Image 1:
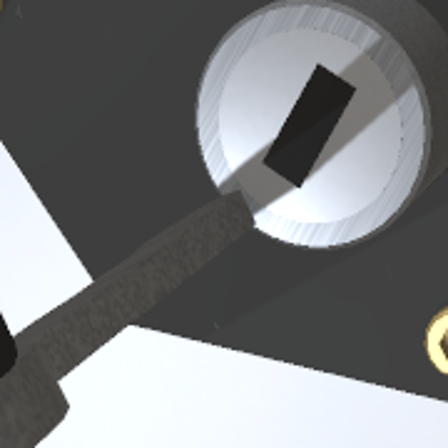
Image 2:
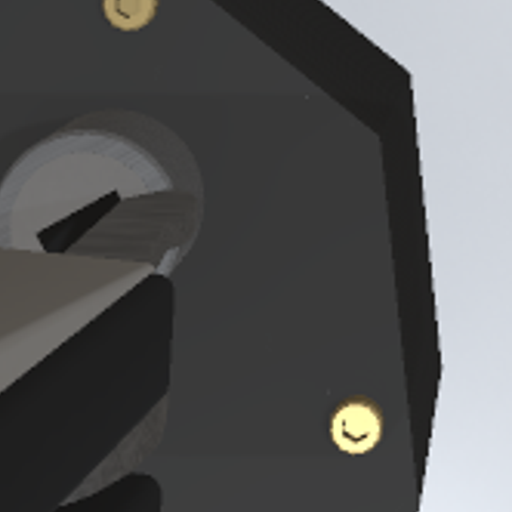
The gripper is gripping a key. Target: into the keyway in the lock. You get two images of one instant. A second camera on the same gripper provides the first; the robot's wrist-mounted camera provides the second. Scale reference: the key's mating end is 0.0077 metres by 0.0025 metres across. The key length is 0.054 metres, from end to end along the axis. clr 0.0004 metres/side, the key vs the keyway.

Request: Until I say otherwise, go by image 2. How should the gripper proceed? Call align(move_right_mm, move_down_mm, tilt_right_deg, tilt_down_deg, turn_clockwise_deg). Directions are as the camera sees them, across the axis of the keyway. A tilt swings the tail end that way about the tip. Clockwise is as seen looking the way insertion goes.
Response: align(-8.7, 2.4, 0, 0, -30)
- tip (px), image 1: (220, 217)
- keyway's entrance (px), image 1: (309, 125)
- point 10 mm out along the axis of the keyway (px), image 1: (253, 165)
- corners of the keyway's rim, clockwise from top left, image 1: (318, 62), (357, 88), (300, 189), (261, 162)
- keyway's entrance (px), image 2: (84, 227)
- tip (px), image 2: (175, 204)
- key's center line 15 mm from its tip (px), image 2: (126, 256)
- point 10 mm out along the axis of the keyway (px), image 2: (44, 261)
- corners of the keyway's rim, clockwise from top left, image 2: (35, 233), (115, 189), (132, 220), (52, 265)
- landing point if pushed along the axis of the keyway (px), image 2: (178, 201)
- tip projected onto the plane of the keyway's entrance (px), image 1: (227, 212)
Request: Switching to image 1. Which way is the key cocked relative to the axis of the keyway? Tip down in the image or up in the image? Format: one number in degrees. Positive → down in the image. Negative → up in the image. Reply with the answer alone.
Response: 0
